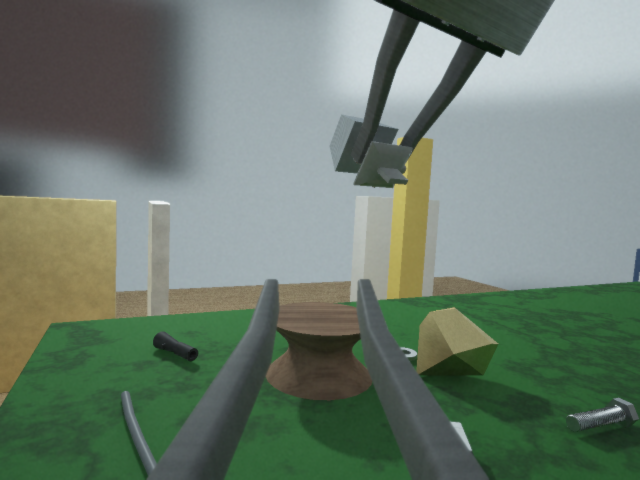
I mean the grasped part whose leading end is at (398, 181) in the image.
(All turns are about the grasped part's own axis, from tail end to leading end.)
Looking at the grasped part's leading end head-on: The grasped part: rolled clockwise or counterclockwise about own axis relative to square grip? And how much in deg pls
2° counterclockwise
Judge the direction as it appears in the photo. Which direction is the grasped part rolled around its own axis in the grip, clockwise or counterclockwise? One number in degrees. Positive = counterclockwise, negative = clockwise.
+2
